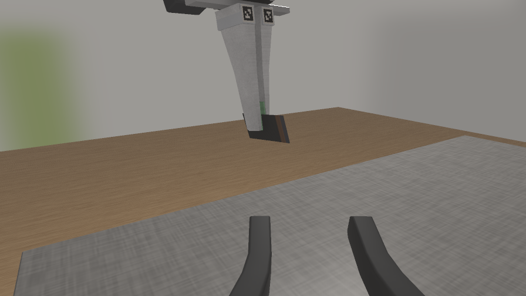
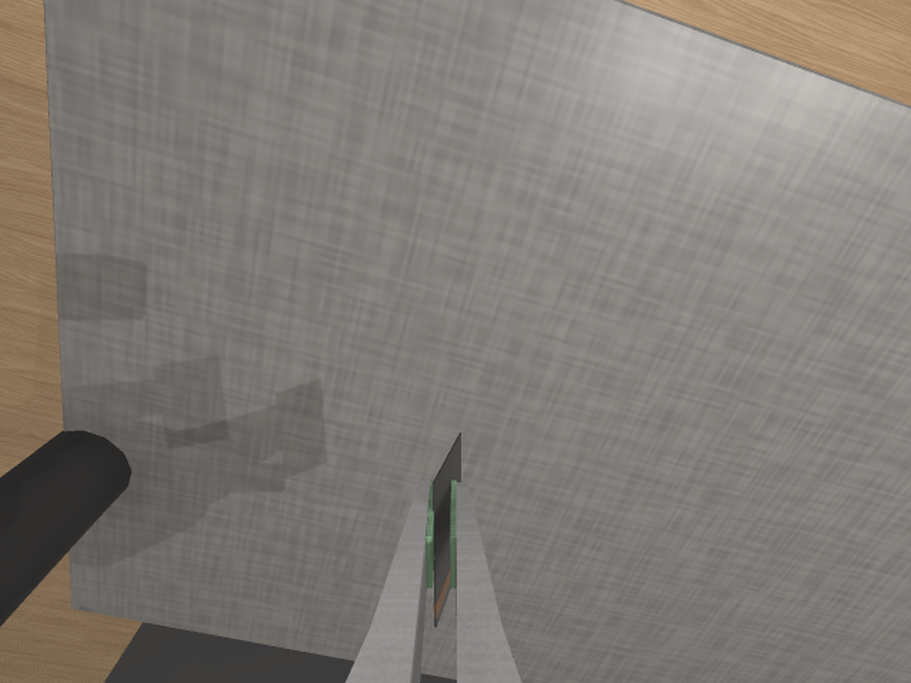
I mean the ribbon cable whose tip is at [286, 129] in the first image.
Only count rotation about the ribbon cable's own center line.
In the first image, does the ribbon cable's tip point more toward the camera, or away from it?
toward

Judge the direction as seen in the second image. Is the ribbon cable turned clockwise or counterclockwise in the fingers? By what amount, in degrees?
15.8° clockwise

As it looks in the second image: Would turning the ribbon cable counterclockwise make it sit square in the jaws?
yes

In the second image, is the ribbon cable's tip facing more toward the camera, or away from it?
away

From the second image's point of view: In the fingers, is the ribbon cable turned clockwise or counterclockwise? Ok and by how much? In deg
15.8° clockwise
